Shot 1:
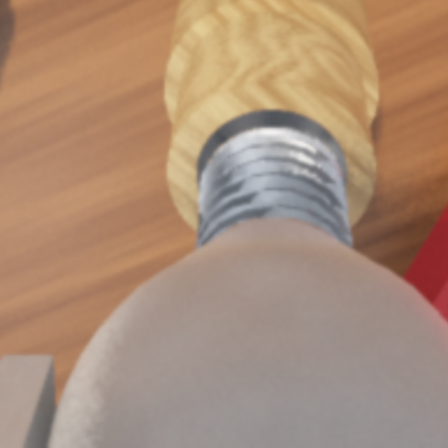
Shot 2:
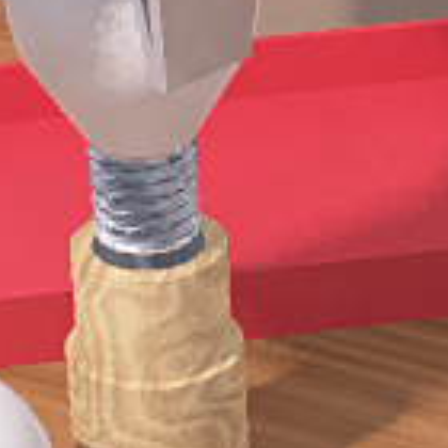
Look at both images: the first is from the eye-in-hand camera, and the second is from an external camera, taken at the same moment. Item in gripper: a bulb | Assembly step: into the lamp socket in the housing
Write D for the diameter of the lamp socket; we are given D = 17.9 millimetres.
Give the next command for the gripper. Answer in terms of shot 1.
It's lined up and straight, so slide it straight in.
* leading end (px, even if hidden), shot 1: [273, 184]
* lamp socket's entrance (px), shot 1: [271, 174]
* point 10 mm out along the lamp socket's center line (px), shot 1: [271, 230]
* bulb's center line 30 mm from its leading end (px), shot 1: [275, 391]
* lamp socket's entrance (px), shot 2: [148, 242]
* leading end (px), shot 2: [147, 231]
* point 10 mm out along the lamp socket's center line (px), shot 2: [145, 185]
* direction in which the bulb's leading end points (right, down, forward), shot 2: [0.02, 0.79, 0.62]
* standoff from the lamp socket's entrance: 2.0 mm
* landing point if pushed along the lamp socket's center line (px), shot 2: [148, 242]
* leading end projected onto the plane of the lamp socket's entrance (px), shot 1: [273, 174]
